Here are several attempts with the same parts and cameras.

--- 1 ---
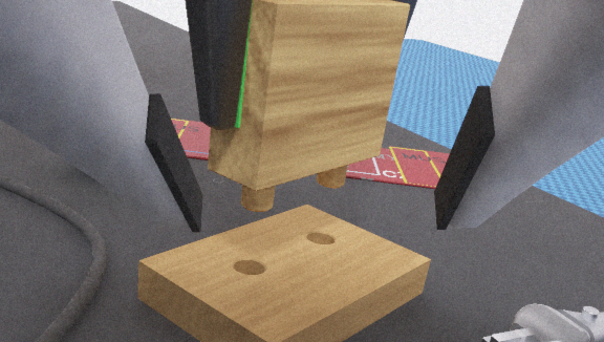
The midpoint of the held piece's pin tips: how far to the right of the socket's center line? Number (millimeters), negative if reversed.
0
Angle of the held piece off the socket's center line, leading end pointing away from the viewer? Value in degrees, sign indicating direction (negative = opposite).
0
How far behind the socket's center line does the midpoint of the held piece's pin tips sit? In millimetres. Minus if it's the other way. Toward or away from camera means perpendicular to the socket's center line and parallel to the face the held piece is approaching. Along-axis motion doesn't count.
0
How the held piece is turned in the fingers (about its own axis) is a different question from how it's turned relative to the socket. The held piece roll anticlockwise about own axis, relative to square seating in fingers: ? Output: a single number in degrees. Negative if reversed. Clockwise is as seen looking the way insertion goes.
0
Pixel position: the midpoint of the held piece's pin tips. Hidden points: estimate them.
(295, 194)
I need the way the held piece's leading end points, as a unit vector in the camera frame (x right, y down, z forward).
[-0.12, 0.89, 0.45]

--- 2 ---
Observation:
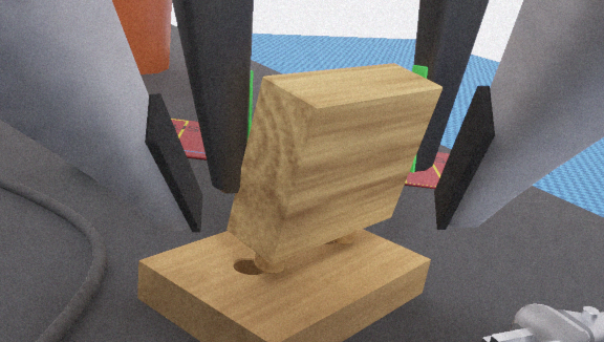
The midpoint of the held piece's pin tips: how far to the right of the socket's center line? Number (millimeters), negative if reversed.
5
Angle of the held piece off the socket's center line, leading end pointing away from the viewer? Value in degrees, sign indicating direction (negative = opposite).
6
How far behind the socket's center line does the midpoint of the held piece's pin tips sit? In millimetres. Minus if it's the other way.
0
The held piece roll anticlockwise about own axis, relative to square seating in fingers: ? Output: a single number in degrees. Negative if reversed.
18
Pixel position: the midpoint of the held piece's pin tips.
(306, 250)
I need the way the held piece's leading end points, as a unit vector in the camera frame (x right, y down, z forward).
[-0.24, 0.81, 0.54]

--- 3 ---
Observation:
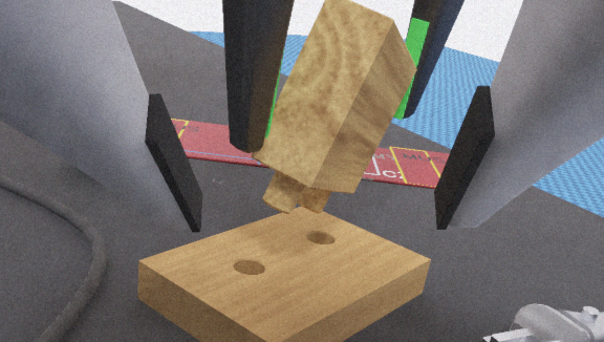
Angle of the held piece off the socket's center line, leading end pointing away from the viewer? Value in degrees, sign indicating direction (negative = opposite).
-15
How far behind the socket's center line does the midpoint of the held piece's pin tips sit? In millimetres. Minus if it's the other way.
0
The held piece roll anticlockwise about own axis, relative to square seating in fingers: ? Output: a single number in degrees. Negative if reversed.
17
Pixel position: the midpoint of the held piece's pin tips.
(293, 207)
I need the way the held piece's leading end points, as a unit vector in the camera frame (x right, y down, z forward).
[-0.44, 0.88, 0.20]

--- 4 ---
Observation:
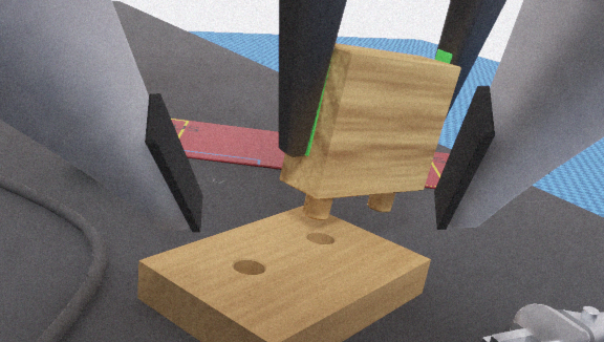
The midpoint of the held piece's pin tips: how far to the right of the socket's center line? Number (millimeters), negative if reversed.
15
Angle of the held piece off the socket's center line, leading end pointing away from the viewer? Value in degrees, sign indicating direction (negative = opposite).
-4
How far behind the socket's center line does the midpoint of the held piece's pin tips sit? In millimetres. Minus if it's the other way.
29
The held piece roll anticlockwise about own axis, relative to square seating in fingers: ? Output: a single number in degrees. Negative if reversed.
0
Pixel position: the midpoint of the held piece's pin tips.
(348, 212)
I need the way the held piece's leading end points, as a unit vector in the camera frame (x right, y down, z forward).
[-0.20, 0.90, 0.38]

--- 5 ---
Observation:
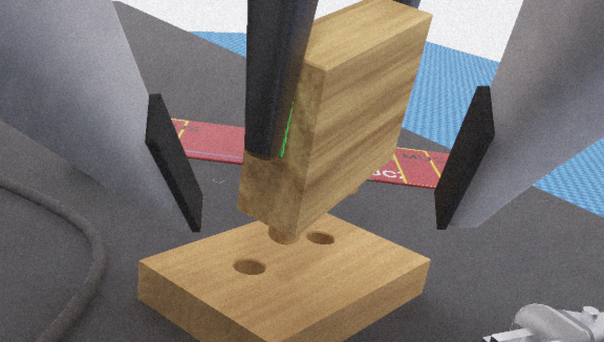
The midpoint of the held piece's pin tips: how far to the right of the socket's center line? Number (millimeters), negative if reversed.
6
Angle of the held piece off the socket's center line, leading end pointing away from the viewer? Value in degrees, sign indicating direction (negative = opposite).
12
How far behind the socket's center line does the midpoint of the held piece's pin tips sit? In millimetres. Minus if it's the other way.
-2
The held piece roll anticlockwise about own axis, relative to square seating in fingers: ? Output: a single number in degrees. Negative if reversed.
-6
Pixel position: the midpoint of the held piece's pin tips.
(315, 210)
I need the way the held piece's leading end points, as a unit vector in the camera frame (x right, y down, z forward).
[-0.13, 0.77, 0.62]

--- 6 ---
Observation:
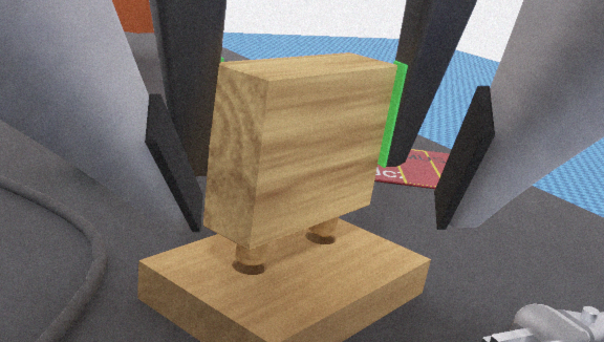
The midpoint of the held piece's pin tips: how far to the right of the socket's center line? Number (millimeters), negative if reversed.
0
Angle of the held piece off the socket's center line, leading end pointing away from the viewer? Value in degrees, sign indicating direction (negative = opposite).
0
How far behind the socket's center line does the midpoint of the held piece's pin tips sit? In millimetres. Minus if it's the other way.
0
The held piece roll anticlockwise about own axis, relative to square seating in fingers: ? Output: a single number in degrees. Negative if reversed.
22
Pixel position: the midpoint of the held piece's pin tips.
(288, 244)
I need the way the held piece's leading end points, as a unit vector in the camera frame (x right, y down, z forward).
[-0.12, 0.89, 0.45]

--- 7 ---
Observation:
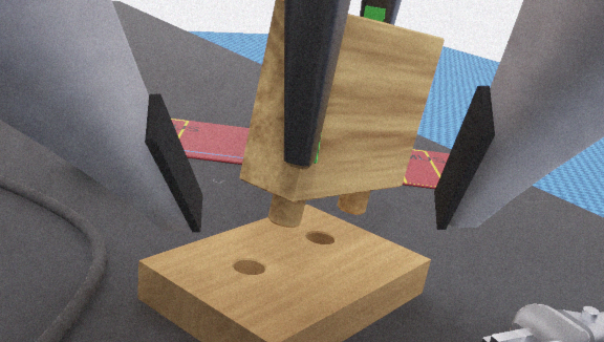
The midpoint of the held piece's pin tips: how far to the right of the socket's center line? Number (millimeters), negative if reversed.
7
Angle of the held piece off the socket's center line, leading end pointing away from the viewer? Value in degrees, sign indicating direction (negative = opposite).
-6
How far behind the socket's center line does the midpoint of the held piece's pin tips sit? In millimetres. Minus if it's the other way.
-5
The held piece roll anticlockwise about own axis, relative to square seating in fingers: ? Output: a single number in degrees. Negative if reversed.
-22
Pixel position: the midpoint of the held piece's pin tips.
(319, 215)
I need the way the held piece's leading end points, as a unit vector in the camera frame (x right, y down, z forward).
[-0.21, 0.91, 0.35]

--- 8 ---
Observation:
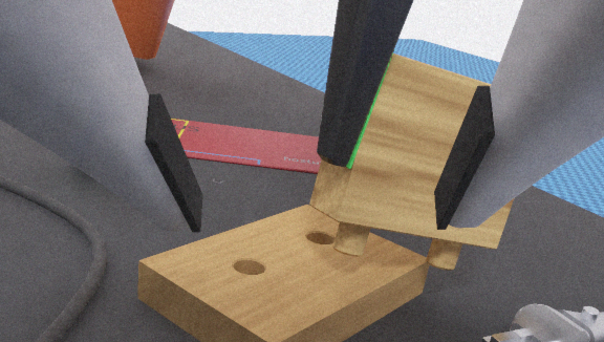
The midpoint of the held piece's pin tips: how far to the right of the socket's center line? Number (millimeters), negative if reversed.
28
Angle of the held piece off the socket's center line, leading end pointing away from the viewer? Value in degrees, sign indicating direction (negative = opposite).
-14
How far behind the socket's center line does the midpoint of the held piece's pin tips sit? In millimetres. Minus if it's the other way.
-1
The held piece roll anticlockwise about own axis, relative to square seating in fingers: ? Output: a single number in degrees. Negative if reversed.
-14
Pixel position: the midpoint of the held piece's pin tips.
(395, 259)
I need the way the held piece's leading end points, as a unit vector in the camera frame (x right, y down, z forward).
[-0.24, 0.94, 0.23]
